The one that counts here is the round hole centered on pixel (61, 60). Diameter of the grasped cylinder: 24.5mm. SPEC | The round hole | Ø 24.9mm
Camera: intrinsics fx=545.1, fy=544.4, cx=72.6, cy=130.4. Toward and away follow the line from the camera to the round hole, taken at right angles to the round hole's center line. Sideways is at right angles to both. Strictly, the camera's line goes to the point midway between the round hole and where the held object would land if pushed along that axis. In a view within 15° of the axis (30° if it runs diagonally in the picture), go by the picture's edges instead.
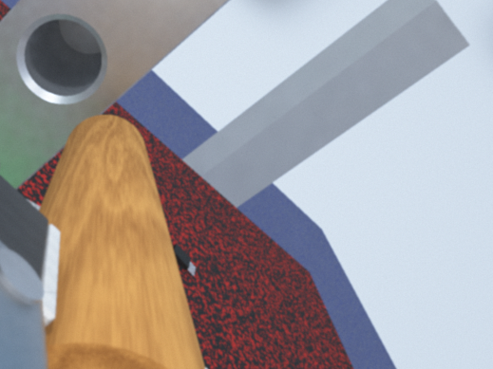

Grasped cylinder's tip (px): x=105, y=154
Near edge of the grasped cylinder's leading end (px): x=123, y=118
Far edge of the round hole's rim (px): x=46, y=94
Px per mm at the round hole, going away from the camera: 3.1
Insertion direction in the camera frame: [0.18, -0.38, 0.91]
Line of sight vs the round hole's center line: 19°
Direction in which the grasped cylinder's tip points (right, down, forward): [0.07, -0.19, 0.98]
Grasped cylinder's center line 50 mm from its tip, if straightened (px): x=76, y=251
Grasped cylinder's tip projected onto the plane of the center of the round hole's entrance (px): x=110, y=135

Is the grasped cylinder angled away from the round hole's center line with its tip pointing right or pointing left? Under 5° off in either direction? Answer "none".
none

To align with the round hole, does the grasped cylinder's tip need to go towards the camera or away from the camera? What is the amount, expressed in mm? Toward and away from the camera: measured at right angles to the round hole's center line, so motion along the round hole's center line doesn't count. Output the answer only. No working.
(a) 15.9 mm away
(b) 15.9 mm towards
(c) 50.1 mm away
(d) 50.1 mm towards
b

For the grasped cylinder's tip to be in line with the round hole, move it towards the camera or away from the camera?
Towards

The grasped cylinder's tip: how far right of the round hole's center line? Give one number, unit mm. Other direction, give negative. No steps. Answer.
24.6

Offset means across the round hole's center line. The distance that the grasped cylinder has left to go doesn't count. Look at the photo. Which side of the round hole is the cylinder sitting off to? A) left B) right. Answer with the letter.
B

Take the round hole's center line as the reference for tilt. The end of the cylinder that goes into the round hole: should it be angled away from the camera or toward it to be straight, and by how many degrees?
Toward the camera, 13°
